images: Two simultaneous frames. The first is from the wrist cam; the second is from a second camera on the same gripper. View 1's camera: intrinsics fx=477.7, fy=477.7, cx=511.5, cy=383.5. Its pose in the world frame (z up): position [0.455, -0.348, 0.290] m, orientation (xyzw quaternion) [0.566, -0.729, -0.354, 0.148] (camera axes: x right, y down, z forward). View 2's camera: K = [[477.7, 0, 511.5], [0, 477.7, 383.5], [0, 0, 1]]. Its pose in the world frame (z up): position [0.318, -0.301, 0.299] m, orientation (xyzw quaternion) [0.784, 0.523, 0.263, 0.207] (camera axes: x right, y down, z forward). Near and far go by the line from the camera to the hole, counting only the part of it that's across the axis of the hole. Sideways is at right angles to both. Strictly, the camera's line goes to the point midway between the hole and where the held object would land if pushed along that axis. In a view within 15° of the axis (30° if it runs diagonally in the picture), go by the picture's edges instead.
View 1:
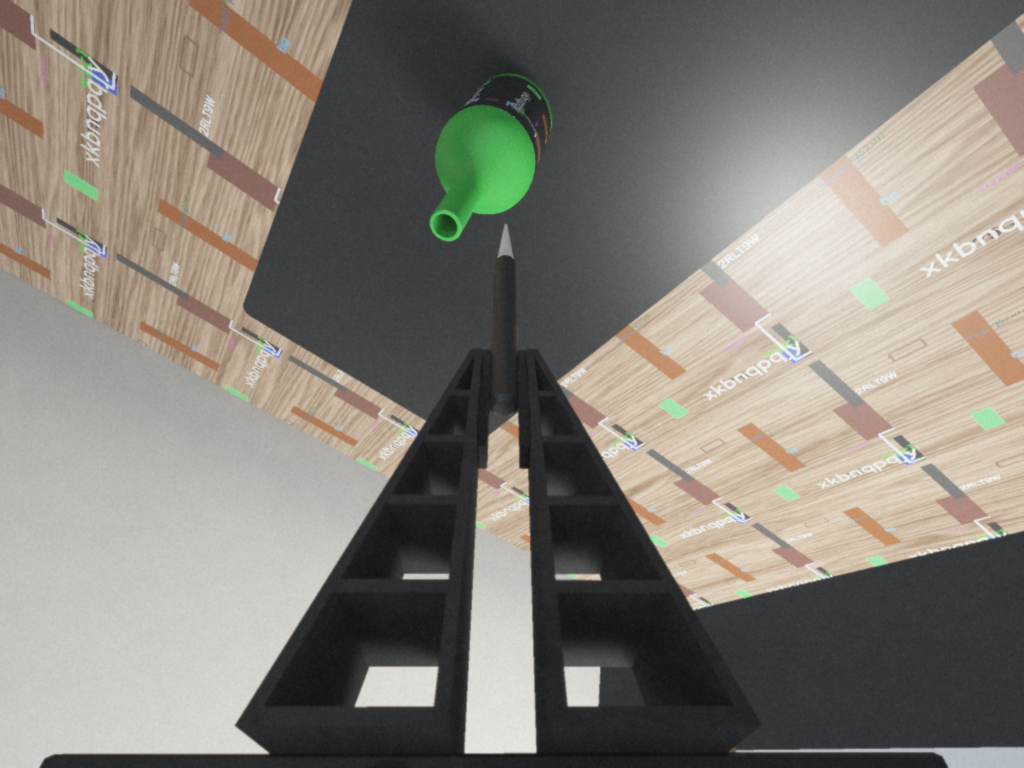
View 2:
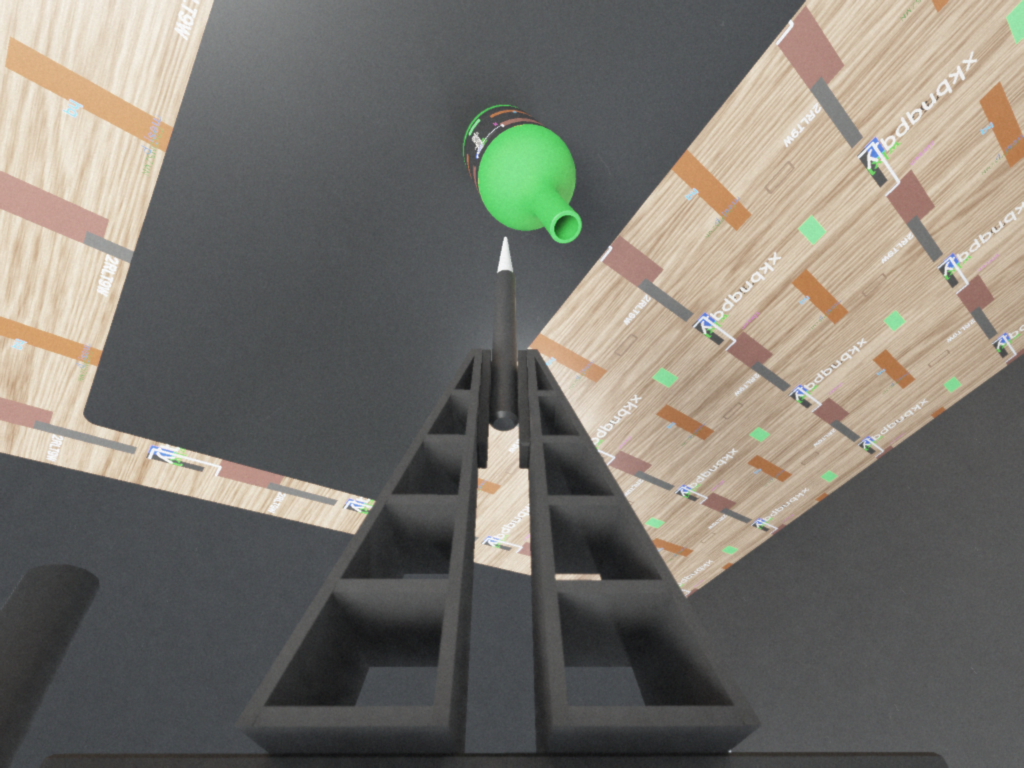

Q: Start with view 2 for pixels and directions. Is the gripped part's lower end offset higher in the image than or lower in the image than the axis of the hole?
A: Lower
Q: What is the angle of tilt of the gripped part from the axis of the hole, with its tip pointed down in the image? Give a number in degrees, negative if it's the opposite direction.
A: -3
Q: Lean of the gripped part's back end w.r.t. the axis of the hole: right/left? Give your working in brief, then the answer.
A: Tip at [505, 238]
50 mm back along its center line: [504, 312]
If it were straight, that would be at [538, 301]
The difference has a component of 32.4 px left
At about 3.41 px/mm, that's 32.4 / 3.41 = 9.5 mm
Its back end leans asin(9.5 / 50) = 11° that way, so its tip points right
Answer: Left
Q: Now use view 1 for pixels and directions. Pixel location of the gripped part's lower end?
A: [505, 225]
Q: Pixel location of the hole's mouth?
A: [445, 226]
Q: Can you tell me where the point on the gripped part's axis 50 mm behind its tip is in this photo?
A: [505, 297]
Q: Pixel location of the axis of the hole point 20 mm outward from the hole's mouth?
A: [428, 252]
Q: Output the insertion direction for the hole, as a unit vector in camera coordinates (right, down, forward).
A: [0.18, -0.68, 0.70]
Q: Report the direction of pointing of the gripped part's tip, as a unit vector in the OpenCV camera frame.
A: [-0.01, -0.66, 0.76]
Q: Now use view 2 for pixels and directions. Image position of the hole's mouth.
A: [566, 227]
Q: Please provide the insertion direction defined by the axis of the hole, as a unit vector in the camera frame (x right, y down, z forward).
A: [-0.20, -0.60, 0.78]
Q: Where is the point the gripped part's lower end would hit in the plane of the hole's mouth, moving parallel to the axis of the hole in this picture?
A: [505, 238]
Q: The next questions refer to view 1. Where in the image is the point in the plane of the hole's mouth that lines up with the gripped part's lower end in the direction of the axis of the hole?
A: [505, 225]
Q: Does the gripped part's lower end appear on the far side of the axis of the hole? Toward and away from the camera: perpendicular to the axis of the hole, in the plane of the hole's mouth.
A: No
